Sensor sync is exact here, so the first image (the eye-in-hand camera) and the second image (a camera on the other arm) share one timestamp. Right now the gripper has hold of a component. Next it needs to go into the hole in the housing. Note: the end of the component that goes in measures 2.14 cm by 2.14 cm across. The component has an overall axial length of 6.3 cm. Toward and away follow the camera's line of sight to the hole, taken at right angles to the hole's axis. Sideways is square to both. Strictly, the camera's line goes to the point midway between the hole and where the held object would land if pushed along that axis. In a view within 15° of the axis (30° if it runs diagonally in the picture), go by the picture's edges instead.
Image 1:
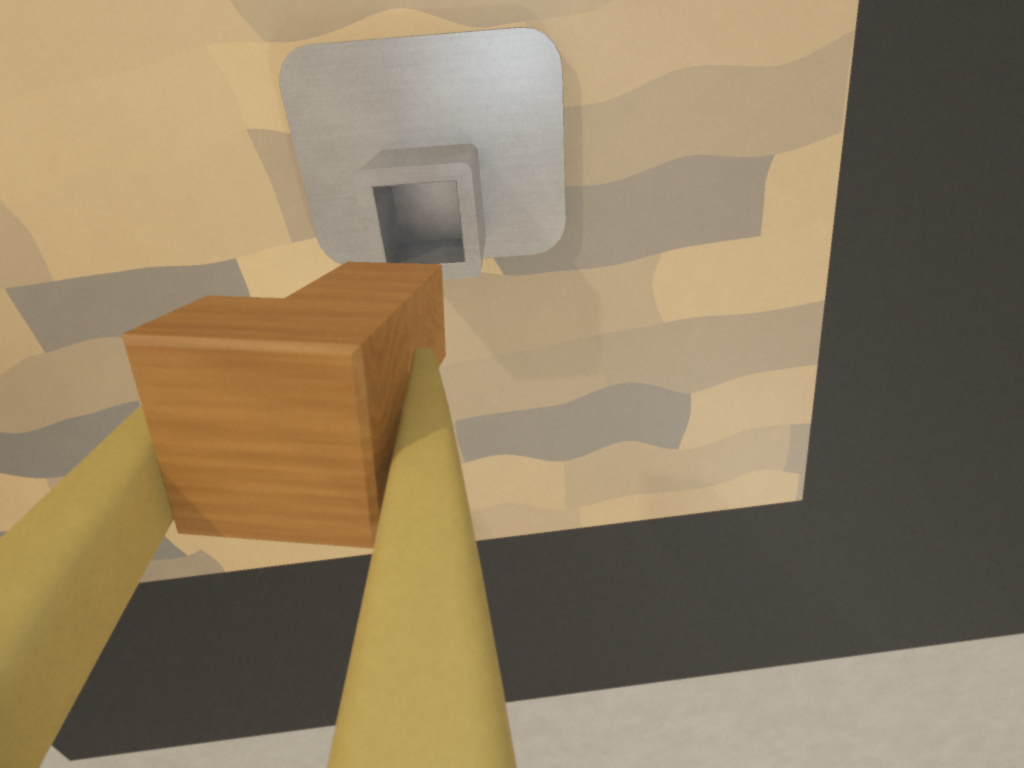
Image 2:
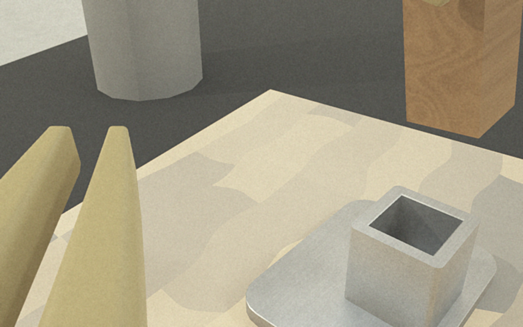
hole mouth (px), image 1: (419, 226)
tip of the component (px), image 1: (397, 309)
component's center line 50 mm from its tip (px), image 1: (302, 406)
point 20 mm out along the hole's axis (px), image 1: (409, 248)
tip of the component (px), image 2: (460, 113)
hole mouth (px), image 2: (416, 222)
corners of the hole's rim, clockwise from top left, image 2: (368, 224), (401, 194), (463, 219), (432, 255)
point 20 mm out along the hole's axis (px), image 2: (425, 172)
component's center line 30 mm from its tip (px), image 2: (462, 9)
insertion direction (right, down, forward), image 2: [0.01, 0.85, 0.52]
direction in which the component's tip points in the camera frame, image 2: [0.17, 0.85, 0.51]
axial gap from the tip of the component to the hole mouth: 4.3 cm
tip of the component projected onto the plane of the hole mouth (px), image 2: (435, 231)
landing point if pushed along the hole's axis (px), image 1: (422, 250)
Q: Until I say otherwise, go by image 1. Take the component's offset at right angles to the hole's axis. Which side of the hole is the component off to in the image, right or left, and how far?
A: Right, 4 mm
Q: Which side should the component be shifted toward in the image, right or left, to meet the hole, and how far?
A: Left, 4 mm
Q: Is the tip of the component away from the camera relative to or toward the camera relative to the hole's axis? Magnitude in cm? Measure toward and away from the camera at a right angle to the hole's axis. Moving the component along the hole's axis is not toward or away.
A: away, 0.6 cm
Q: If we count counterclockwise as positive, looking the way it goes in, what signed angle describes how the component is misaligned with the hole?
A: -4°
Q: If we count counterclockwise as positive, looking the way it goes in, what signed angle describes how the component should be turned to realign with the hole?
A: 4°
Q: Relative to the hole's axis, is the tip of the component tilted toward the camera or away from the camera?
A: away
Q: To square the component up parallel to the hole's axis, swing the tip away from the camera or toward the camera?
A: toward
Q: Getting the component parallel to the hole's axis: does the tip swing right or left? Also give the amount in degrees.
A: left, 9 degrees
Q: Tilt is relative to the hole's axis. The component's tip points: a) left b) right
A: b
